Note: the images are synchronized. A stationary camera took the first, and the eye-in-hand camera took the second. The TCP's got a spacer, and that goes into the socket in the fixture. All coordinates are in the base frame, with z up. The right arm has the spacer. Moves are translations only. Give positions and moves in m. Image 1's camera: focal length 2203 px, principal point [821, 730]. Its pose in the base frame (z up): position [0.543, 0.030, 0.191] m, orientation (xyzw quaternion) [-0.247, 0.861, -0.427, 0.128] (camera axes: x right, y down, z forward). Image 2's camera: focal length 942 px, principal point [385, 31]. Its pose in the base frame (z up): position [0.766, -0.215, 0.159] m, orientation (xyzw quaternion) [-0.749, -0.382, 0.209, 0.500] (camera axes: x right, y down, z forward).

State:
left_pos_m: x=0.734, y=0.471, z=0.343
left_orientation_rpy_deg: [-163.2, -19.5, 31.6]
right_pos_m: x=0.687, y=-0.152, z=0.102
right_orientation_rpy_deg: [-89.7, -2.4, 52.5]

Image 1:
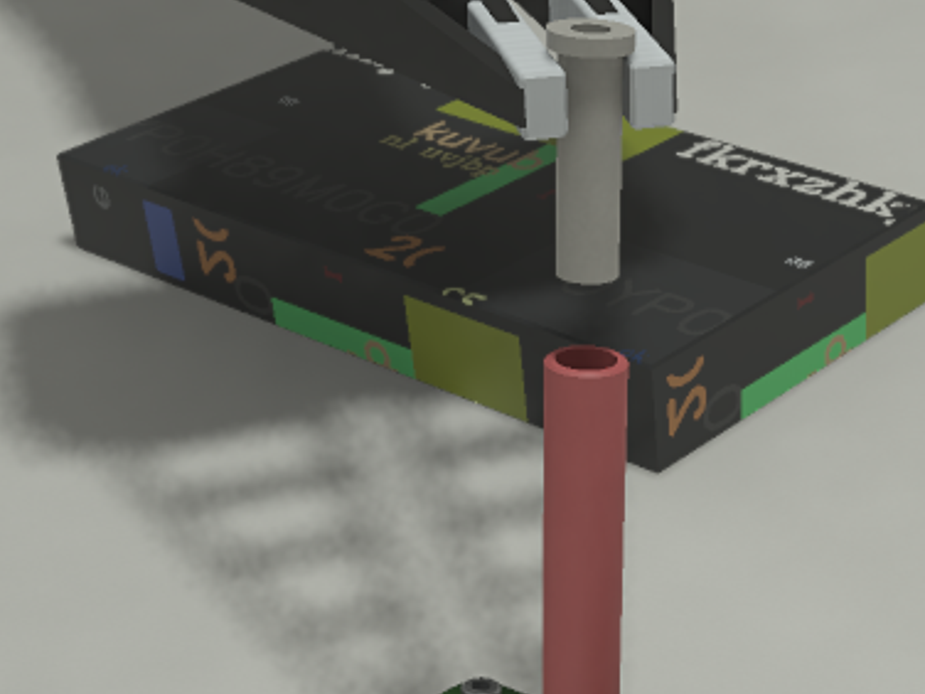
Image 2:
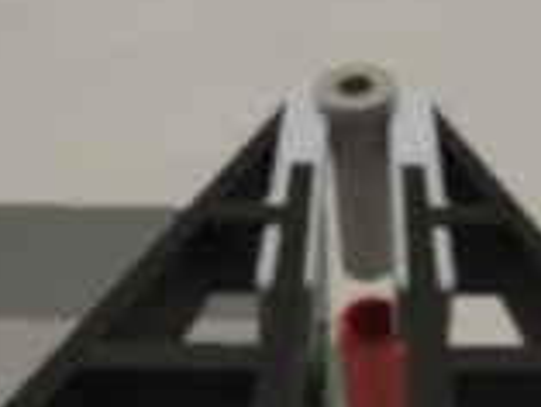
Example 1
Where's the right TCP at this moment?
x=0.687, y=-0.152, z=0.102
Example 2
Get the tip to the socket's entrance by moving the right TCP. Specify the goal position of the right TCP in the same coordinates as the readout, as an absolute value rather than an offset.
x=0.687, y=-0.151, z=0.092
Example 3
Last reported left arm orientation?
[-163.2, -19.5, 31.6]
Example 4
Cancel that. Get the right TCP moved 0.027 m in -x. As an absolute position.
x=0.660, y=-0.152, z=0.102
